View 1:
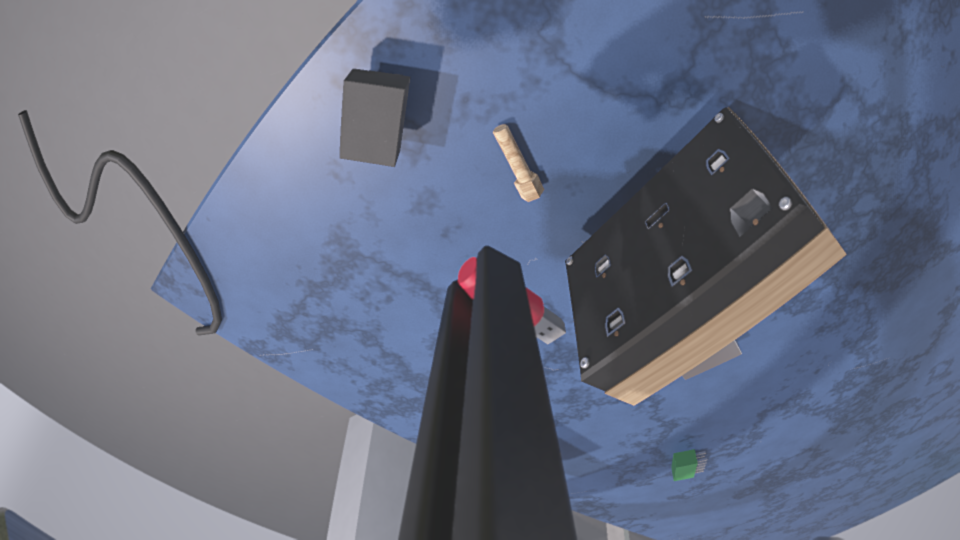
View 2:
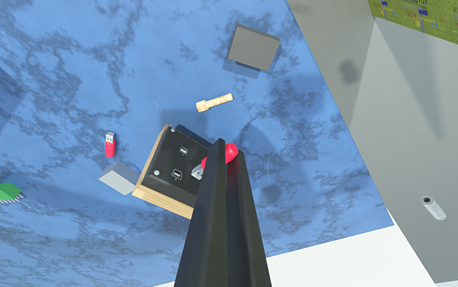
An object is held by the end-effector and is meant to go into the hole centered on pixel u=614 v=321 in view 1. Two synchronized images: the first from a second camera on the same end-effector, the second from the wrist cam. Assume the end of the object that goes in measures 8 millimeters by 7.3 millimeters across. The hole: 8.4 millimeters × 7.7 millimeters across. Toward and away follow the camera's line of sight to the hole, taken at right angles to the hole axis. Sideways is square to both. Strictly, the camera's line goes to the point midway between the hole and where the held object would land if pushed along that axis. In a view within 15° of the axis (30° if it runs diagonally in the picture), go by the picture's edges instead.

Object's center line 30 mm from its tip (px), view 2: (223,155)
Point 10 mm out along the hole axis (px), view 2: (182,168)
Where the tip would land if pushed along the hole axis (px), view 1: (626,364)
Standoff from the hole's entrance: 35.1 mm
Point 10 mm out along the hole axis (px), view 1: (597,311)
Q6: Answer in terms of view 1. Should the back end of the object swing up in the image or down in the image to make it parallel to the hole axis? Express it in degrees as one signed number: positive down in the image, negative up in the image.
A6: 6.8
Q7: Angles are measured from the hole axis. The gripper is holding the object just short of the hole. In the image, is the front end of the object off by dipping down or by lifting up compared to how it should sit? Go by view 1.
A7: down
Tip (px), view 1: (556,330)
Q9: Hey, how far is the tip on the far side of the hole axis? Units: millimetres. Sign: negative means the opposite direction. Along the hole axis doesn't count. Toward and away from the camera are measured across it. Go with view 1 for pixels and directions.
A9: -18.7
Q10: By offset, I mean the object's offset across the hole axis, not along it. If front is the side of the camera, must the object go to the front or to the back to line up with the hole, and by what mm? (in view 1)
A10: To the back, 18.7 mm.
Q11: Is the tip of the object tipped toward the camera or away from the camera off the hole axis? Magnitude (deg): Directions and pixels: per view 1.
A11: Away, 5.2 degrees
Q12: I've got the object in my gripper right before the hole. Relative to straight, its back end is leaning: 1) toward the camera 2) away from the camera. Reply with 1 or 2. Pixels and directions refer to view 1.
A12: 1
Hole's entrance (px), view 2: (177,174)
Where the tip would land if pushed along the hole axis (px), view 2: (173,194)
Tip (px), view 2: (195,173)
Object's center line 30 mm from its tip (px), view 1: (491,286)
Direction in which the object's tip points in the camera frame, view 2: [-0.73, 0.50, 0.46]
